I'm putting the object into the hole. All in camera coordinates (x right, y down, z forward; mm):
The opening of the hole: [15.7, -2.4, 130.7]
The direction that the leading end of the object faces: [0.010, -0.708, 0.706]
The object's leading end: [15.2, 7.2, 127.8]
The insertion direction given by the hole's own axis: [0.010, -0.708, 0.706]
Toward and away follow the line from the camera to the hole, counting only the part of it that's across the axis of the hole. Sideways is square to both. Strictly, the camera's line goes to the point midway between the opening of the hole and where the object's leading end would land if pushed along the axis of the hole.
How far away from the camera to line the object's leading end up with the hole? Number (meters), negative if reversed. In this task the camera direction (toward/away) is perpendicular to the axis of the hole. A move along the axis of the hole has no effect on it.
-0.0046

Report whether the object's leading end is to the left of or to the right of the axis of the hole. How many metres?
0.0011 m left

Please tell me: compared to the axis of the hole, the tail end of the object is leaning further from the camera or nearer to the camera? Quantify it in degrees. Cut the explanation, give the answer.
0 degrees
